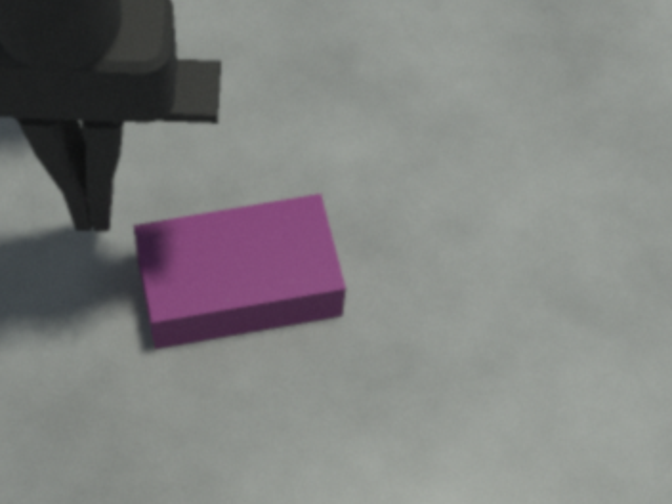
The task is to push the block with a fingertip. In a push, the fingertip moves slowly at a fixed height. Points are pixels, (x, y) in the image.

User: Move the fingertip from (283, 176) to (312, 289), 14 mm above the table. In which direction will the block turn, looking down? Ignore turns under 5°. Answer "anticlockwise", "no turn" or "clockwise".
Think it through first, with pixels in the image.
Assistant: In the image, it goes mostly down.
The center of mass is at (238, 271).
The push's line passes right of the center of mass.
Pushing down, right of the center of mass, turns it clockwise.
Answer: clockwise
